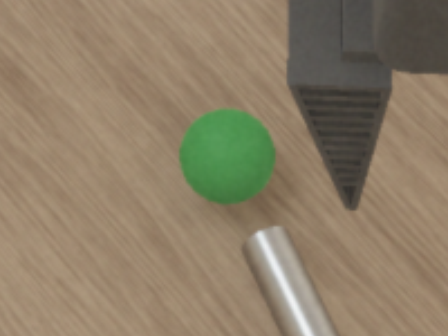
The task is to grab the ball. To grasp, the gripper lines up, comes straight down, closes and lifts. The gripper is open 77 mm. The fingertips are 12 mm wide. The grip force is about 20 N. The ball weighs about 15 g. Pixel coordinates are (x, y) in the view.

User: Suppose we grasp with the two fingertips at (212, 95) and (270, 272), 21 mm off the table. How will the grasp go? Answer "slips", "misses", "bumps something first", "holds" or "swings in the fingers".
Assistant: holds
